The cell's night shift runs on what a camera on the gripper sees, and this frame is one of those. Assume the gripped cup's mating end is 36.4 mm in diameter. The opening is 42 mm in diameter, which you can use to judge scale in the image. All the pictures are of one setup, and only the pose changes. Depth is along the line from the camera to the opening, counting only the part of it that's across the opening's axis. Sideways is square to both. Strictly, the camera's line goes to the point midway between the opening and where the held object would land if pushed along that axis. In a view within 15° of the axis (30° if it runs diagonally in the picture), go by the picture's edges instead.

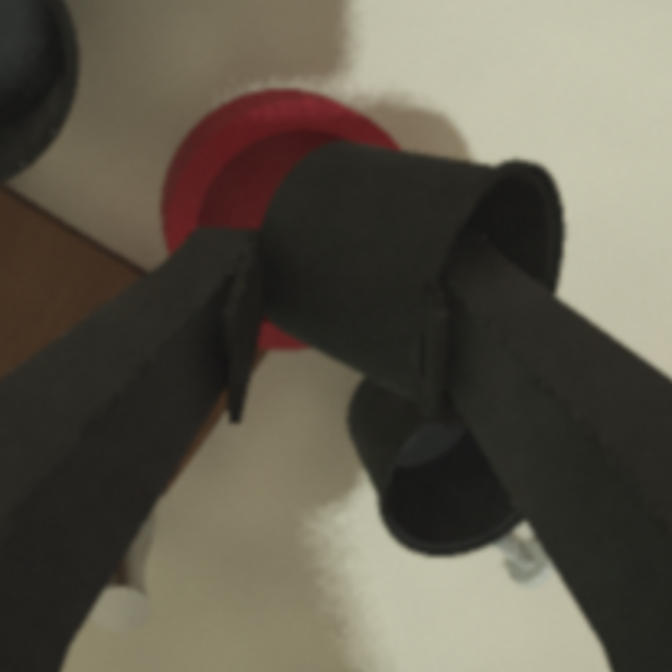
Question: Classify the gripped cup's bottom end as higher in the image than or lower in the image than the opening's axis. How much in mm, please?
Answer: 4 mm higher
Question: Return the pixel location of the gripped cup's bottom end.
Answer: [328, 241]

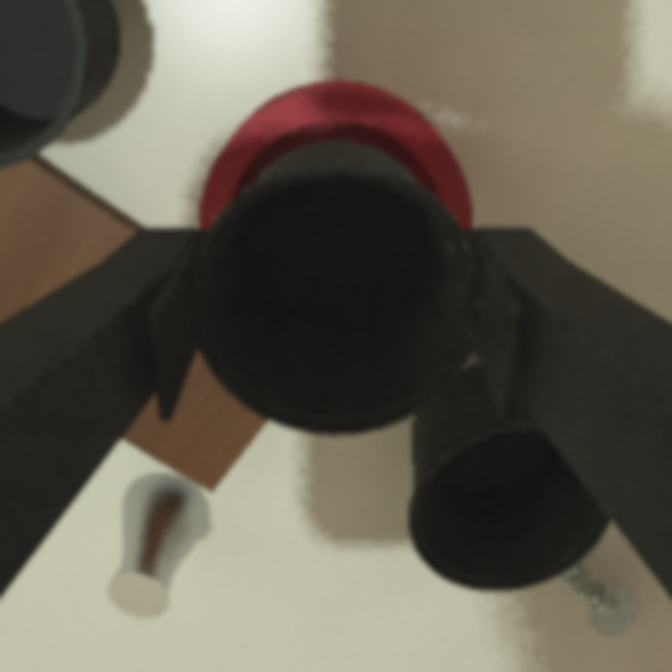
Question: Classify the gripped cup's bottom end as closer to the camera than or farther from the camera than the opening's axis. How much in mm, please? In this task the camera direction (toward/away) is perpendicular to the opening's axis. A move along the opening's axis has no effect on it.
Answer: 0 mm
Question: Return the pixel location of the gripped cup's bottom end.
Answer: [336, 237]

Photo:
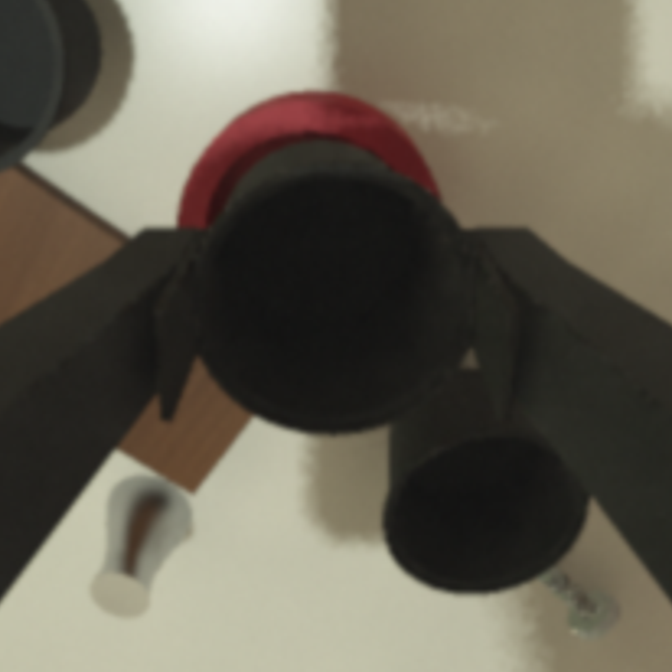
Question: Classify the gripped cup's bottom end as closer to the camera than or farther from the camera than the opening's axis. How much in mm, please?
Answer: 3 mm closer
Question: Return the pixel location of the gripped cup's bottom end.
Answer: [319, 236]

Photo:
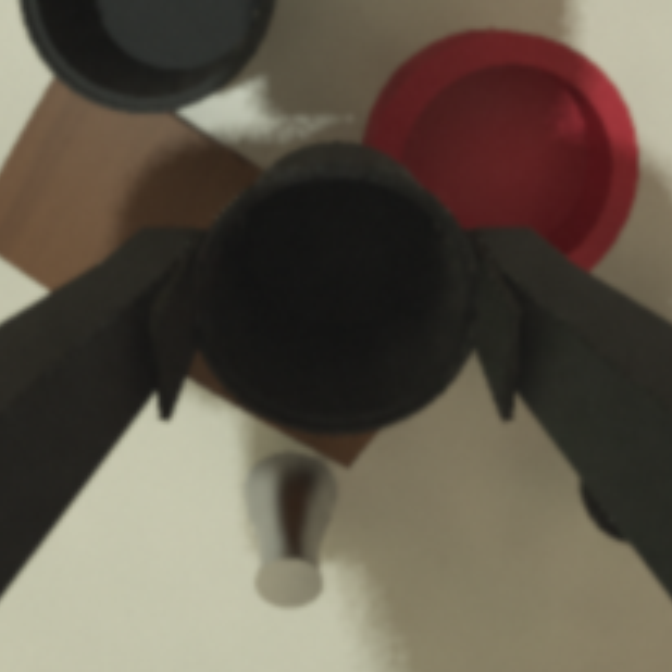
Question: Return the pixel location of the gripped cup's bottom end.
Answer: [336, 237]

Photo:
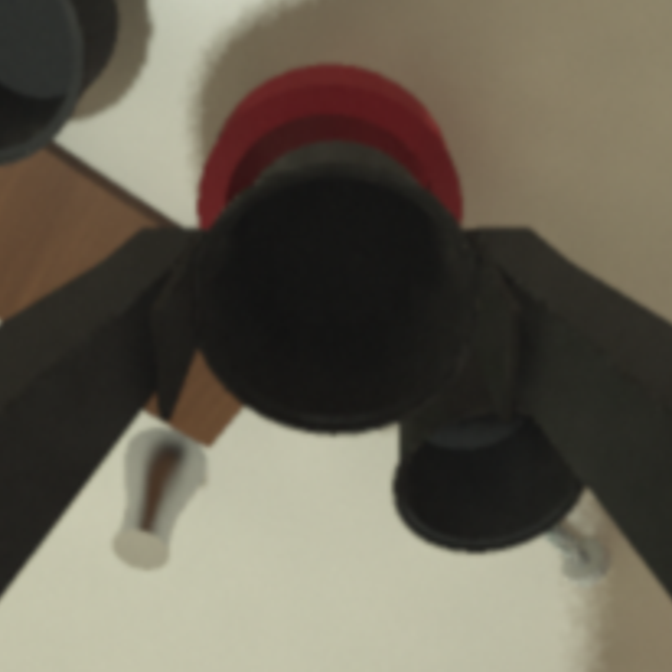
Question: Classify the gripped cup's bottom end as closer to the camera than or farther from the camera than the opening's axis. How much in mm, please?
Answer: 0 mm
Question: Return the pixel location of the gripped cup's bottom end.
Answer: [336, 237]
